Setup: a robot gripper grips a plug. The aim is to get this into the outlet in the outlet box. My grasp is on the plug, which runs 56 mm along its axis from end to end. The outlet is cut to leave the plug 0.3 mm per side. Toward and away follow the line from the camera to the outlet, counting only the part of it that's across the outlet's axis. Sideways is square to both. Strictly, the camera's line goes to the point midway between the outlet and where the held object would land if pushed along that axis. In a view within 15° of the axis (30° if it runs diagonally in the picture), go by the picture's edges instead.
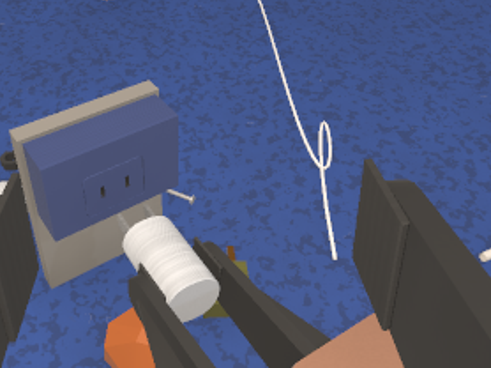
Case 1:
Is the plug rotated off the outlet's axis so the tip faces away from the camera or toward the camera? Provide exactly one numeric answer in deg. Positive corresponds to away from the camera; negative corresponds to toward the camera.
8
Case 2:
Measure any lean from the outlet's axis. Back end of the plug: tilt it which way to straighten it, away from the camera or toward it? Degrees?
Away from the camera, 8°
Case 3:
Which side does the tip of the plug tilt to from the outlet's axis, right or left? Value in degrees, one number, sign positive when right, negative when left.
2
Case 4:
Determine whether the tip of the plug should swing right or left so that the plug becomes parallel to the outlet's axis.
left
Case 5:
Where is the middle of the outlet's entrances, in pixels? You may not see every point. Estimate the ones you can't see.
(115, 186)
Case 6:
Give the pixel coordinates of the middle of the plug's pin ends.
(132, 213)
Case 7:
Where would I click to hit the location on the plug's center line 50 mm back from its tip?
(186, 291)
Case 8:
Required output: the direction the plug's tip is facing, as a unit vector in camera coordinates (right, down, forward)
[-0.46, -0.48, 0.75]
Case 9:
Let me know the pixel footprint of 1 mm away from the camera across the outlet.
1.4
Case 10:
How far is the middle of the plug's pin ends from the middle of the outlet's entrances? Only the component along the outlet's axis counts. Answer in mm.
18.2 mm
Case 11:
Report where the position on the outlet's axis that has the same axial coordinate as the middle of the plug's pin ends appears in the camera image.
(134, 211)
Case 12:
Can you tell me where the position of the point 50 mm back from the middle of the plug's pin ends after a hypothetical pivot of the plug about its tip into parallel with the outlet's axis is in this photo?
(196, 295)
